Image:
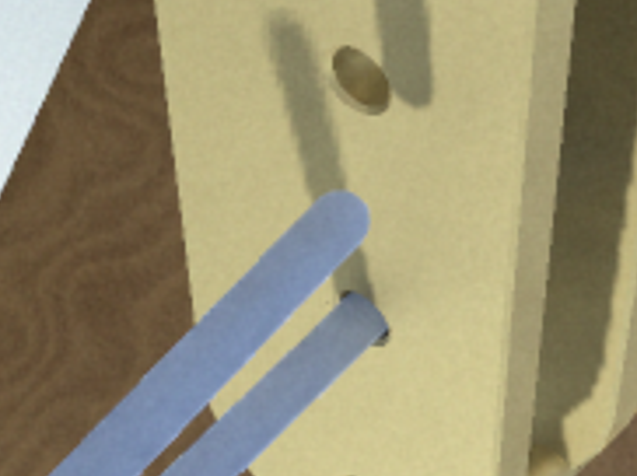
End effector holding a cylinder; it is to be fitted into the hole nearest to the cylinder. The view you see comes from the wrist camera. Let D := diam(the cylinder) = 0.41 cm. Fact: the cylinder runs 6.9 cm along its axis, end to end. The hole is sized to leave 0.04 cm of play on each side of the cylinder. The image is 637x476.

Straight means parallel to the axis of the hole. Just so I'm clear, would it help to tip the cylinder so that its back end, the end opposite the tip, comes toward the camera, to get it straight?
No

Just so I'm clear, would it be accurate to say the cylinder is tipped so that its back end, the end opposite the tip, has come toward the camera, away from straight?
Yes

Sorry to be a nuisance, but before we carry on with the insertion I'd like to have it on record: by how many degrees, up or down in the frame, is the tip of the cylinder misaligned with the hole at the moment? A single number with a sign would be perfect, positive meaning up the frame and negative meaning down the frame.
+2°

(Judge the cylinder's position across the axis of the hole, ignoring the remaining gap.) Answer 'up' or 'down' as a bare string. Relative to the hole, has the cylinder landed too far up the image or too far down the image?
down

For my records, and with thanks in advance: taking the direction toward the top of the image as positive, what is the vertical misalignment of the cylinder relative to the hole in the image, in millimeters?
-6 mm

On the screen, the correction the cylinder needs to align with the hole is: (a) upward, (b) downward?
(a) upward
